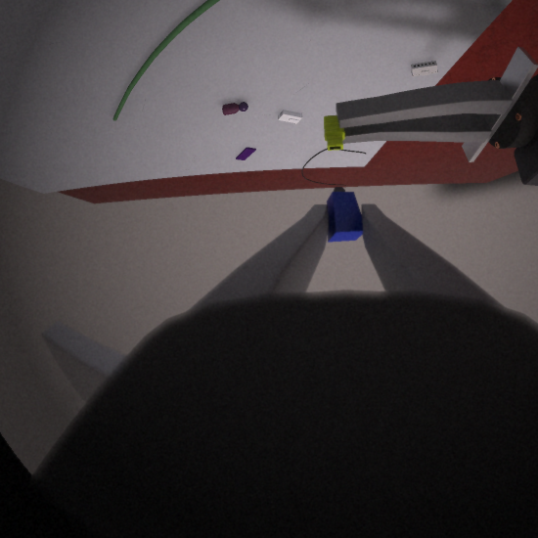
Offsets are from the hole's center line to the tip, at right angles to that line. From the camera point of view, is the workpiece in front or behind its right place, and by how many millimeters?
Behind, 3.9 mm

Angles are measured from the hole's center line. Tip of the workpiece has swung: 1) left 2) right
1

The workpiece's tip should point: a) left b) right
b

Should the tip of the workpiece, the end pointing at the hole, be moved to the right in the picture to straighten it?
Yes
